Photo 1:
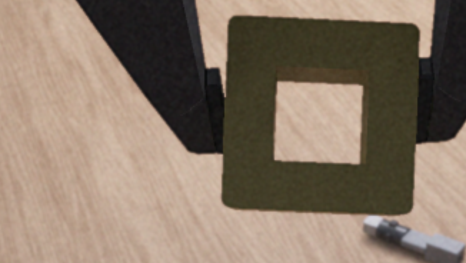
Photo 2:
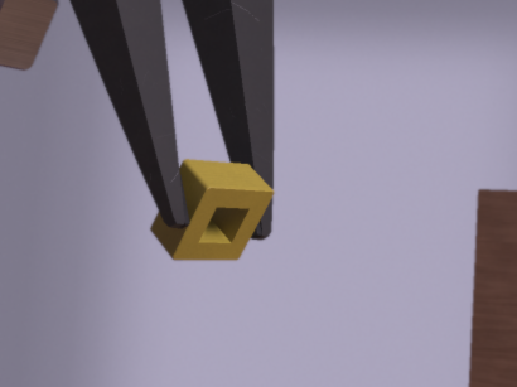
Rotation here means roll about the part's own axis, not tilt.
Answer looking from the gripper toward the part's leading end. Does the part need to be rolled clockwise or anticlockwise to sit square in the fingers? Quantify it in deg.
5 deg anticlockwise
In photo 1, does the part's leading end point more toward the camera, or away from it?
away
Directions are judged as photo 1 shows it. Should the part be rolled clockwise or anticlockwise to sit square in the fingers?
anticlockwise
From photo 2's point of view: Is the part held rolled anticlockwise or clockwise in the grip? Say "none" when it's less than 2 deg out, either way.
anticlockwise
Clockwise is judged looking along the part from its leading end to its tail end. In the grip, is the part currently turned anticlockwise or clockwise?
anticlockwise
